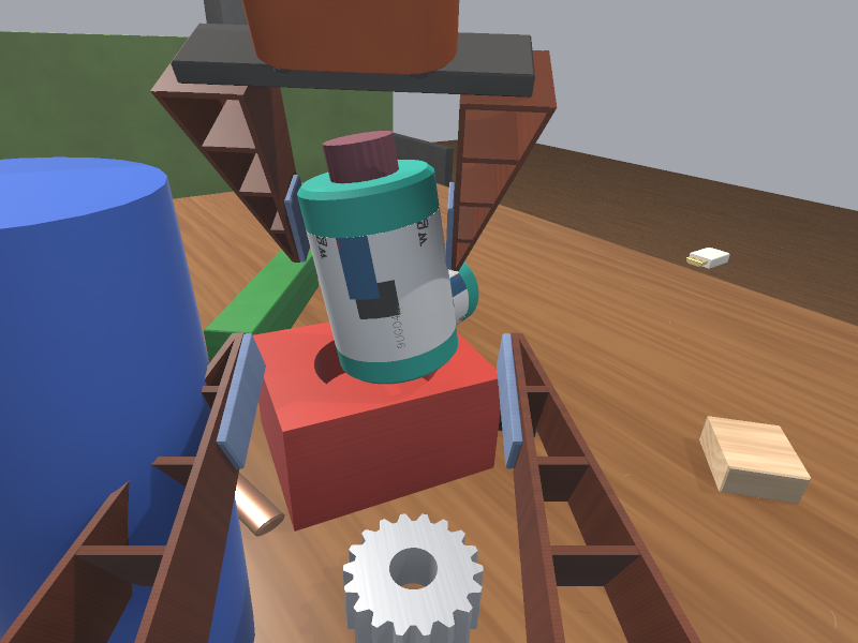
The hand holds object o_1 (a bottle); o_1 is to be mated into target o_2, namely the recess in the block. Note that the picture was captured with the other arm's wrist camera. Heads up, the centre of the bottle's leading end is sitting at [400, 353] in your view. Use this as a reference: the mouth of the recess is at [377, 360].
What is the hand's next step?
Tilt the bottle's top 10° to the right, pivoting on its lower end. Shift the bottle 9 mm to the left and 7 mm further from the camera. Then push it straight in.

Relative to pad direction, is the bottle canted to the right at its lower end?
Yes

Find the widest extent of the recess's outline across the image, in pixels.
125 px

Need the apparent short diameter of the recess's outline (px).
66 px

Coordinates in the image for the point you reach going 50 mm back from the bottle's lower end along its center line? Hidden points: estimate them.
[376, 233]

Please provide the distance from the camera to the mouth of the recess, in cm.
22.5 cm

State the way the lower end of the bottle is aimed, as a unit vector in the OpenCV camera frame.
[0.15, 0.88, 0.44]

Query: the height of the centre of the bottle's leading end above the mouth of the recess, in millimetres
7 mm

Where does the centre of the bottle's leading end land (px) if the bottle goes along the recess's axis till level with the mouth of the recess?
[400, 368]

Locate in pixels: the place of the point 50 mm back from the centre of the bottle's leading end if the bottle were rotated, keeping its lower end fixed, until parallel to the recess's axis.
[401, 232]
